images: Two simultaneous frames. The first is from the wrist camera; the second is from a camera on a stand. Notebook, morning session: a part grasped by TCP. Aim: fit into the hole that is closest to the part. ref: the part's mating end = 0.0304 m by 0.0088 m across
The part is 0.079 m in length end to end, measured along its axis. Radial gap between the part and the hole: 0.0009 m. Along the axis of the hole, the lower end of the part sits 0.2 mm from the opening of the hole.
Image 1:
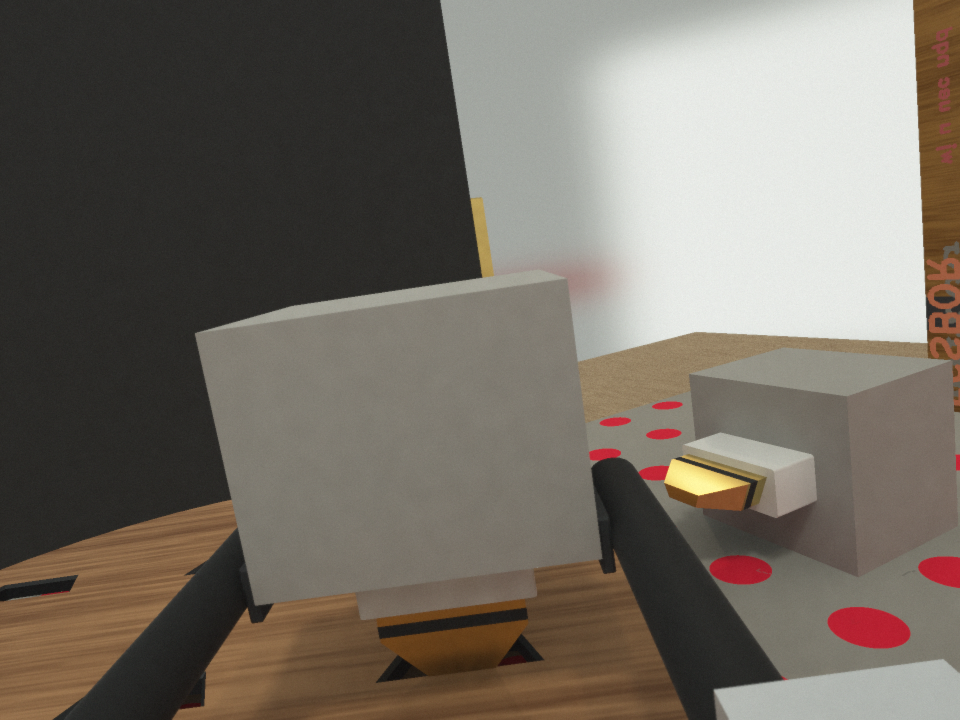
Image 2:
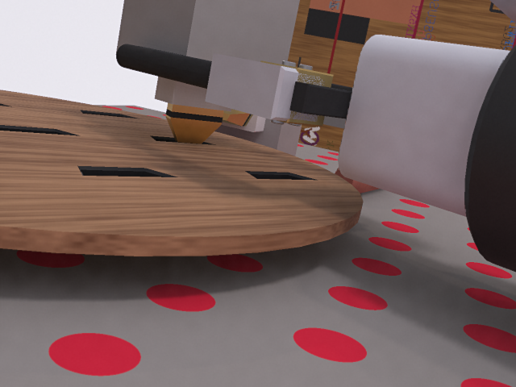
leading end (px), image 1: (462, 666)
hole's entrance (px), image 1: (460, 653)
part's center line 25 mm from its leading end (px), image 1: (444, 556)
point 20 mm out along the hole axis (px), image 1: (446, 569)
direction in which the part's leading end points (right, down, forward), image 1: [0.15, 0.98, 0.16]
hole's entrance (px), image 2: (179, 140)
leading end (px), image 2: (187, 142)
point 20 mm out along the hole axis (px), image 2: (186, 98)
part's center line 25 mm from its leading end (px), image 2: (196, 89)
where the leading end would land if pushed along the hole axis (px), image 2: (187, 142)
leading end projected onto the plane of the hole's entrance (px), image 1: (462, 666)

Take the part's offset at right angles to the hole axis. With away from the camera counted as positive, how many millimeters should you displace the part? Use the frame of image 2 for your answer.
3 mm

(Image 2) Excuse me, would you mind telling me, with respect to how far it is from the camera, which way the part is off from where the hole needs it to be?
Too near the camera
